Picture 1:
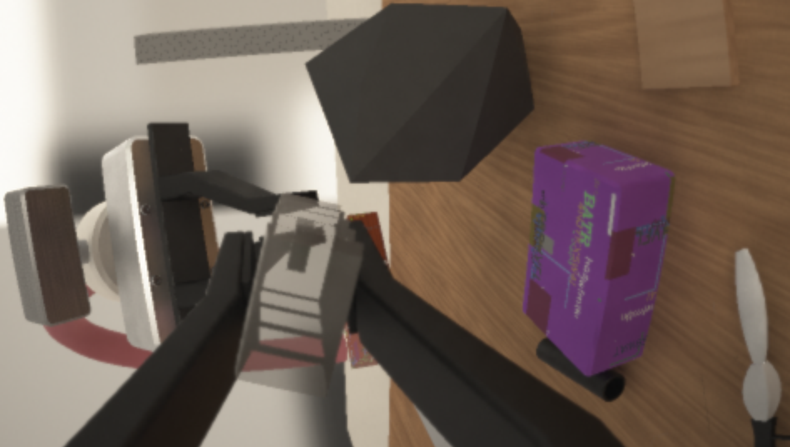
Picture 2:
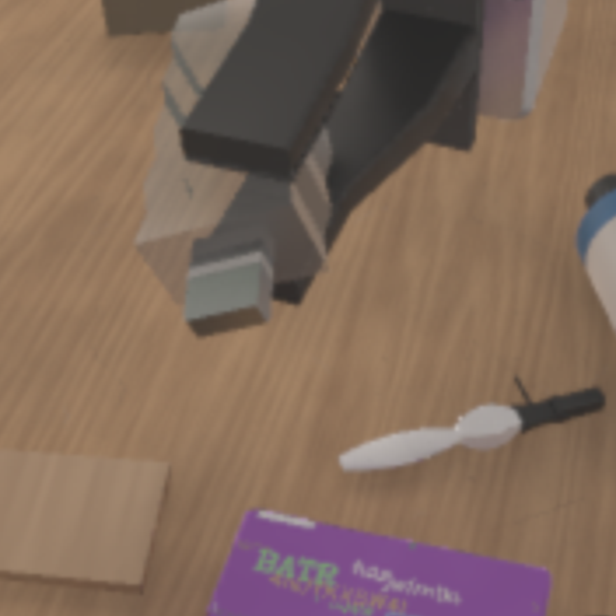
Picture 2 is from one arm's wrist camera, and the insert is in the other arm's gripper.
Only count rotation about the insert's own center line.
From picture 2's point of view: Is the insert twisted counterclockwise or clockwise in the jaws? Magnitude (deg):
18° counterclockwise

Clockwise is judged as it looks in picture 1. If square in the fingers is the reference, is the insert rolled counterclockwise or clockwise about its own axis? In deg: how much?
18° clockwise
